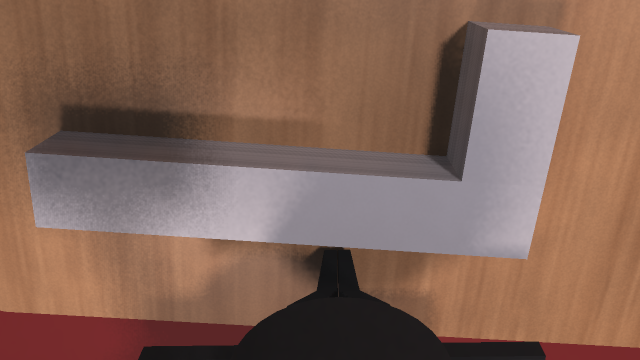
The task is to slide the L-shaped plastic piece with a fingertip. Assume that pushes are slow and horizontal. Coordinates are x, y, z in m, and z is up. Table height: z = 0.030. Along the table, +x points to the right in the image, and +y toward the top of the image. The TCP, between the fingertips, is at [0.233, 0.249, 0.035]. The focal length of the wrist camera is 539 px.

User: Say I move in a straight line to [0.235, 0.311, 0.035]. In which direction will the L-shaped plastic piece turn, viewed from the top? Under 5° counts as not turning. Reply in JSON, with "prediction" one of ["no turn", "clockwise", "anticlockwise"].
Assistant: {"prediction": "anticlockwise"}
